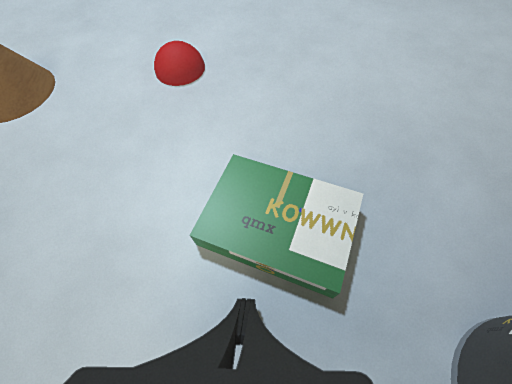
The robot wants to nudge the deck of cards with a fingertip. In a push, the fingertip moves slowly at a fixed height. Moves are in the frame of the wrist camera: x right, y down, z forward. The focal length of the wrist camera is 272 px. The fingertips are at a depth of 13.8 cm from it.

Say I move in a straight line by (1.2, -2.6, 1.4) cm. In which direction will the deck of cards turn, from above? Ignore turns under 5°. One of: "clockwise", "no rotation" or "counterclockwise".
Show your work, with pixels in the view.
The push goes from (246, 302) to (268, 245).
In the view, it goes mostly up.
The center of mass is at (278, 219).
The push's line passes through the center of mass.
Pushing up, through the center of mass, slides it with almost no turn.
Answer: no rotation

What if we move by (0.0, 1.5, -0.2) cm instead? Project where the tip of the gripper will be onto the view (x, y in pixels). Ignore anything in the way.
(246, 334)

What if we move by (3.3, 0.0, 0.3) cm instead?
(310, 300)
